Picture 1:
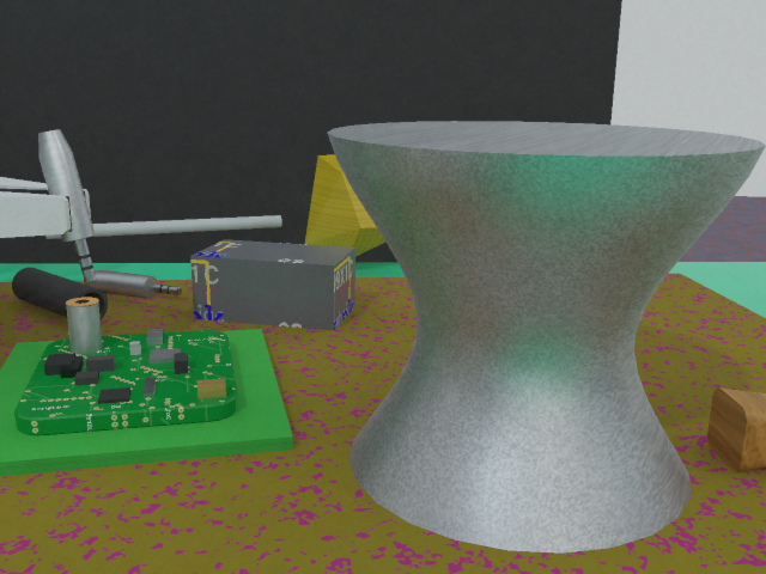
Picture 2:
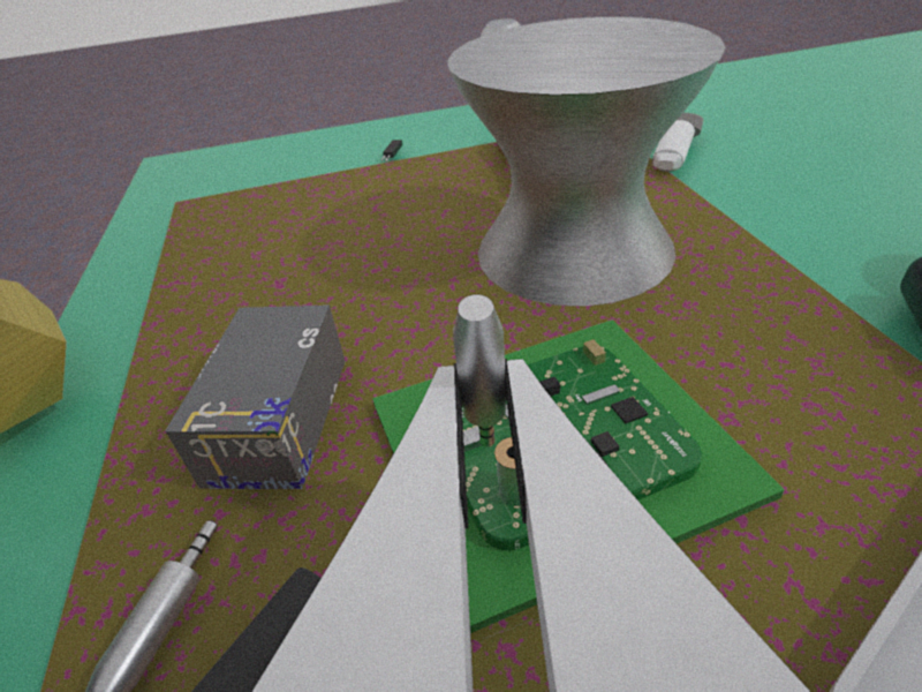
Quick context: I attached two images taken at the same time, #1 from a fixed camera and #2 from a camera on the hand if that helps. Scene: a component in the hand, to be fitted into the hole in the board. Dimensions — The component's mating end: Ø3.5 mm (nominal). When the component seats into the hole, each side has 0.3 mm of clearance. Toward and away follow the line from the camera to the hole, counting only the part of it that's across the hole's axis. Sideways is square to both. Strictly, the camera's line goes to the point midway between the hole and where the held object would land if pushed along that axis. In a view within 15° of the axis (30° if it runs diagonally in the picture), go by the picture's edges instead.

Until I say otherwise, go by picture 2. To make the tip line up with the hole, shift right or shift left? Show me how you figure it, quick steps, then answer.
Tip at (487, 441), hole at (514, 452)
Gap along the axis ≈ 4.4 mm
Pushed straight in, it lands at (488, 454)
Its miss has a component of 26.3 px left
Scale that way ≈ 4.21 px/mm
Offset = 26.3 / 4.21 = 6.2 mm
=> right

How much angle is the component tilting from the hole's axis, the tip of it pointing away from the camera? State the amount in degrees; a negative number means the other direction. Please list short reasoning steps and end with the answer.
If it were straight, the component would be seen about 41° from end-on
It's seen about 31° from end-on
Its back end leans 41 - 31 = 10° towards the camera, so its tip points away from the camera
=> +10

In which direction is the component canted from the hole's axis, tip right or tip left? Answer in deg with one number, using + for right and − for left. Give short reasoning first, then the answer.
Tip at (487, 441)
30 mm back along its center line: (480, 363)
If it were straight, that would be at (478, 342)
The difference has a component of 1.5 px right
At about 5.03 px/mm, that's 1.5 / 5.03 = 0.3 mm
Its back end leans asin(0.3 / 30) = 1° that way, so its tip points left
=> -1
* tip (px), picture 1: (91, 282)
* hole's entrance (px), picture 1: (82, 301)
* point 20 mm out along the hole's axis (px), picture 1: (76, 235)
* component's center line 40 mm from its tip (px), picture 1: (54, 151)
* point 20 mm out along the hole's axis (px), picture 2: (511, 391)
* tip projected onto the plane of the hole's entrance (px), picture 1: (92, 296)

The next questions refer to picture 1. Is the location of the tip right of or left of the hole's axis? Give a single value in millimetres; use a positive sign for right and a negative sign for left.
+3.0

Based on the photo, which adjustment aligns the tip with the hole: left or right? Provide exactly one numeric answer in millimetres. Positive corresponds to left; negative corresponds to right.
+3.0
